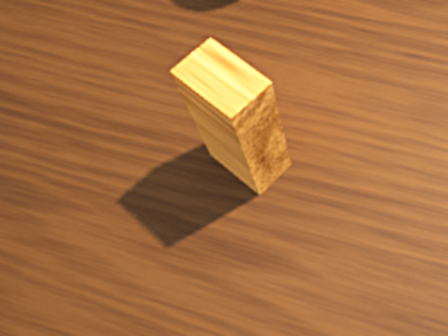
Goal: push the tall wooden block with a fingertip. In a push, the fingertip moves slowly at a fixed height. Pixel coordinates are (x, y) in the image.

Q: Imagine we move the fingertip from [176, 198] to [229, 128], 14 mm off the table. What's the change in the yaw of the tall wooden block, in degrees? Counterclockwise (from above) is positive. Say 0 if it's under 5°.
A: -44
